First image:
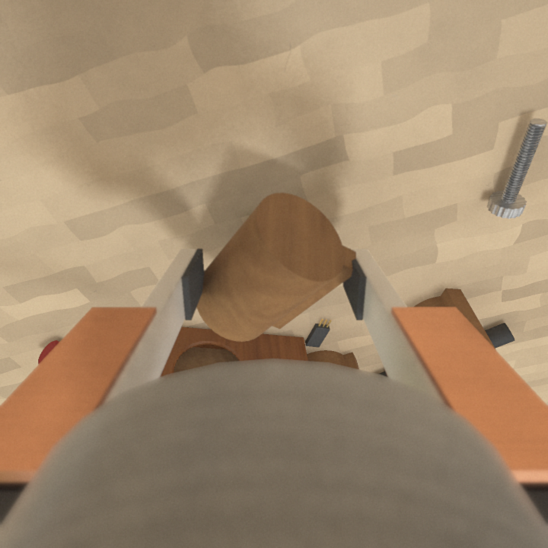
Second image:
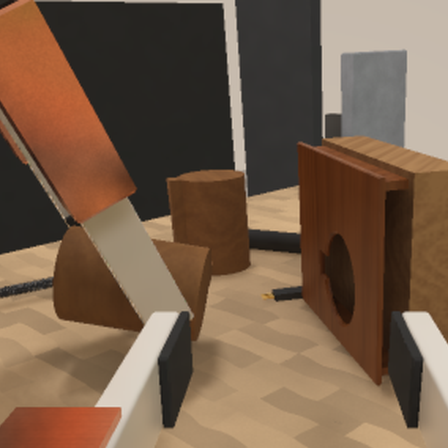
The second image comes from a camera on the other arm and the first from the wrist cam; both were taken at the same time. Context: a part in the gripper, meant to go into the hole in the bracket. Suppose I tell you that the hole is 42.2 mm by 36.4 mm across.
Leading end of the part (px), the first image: (233, 301)
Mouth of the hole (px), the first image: (210, 371)
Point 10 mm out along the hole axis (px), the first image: (213, 360)
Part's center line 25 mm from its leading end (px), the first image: (263, 273)
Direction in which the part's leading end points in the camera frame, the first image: [-0.53, 0.49, 0.69]
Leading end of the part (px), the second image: (203, 295)
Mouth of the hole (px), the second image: (338, 279)
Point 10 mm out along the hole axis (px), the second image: (314, 282)
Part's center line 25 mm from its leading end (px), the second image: (138, 284)
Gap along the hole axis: 54 mm
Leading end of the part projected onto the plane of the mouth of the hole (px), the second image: (336, 278)
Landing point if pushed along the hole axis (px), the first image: (214, 371)
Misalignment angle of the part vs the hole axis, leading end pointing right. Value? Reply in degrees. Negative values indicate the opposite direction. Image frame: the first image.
-18
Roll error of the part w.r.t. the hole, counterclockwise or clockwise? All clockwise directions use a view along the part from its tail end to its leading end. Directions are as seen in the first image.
Clockwise
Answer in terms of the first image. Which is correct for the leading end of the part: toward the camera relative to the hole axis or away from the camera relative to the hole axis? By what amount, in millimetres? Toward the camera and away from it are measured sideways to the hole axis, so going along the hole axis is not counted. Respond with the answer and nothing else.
1 mm away
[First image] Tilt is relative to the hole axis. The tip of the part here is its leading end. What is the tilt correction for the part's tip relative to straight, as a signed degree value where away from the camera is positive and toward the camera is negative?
-8°
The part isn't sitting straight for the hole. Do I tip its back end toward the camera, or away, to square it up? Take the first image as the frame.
Away
